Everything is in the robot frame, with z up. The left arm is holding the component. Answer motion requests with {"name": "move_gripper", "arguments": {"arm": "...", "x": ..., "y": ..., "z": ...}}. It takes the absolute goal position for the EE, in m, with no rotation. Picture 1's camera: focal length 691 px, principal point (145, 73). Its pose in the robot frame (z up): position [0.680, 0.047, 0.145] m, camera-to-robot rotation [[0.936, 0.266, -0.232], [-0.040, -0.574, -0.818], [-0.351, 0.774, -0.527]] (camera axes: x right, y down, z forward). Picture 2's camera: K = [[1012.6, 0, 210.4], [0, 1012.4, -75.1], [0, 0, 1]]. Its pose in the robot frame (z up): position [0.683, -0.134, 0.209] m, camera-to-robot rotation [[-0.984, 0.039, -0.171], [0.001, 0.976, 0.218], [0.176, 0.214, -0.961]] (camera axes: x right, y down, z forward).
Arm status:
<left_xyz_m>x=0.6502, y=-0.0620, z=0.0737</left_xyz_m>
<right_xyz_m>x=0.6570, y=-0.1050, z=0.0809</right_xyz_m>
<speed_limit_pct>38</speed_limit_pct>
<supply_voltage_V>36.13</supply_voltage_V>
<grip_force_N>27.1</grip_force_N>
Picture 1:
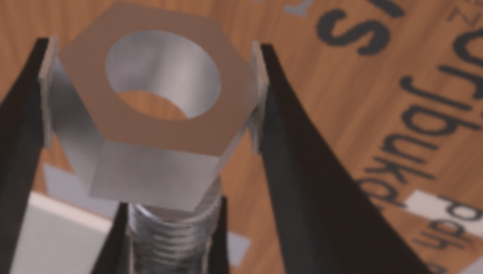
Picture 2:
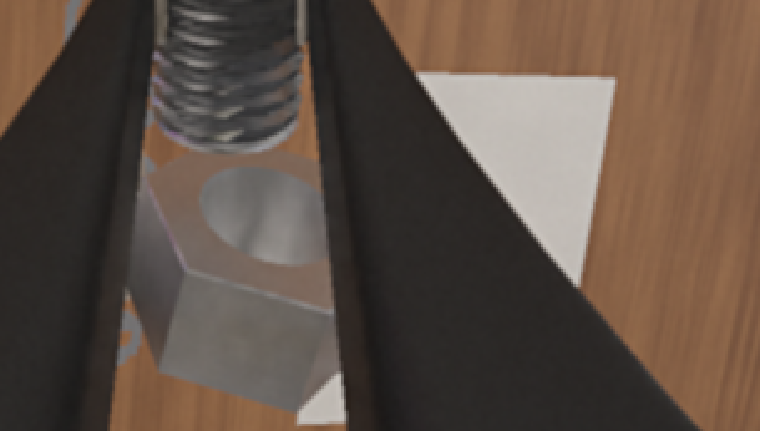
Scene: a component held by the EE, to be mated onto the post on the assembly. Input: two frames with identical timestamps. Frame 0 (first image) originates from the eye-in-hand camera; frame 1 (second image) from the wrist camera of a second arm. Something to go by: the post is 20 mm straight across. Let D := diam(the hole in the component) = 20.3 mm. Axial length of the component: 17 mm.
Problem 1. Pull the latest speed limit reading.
38%
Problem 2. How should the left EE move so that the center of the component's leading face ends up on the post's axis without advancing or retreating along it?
{"name": "move_gripper", "arguments": {"arm": "left", "x": 0.6567, "y": -0.0622, "z": 0.0724}}
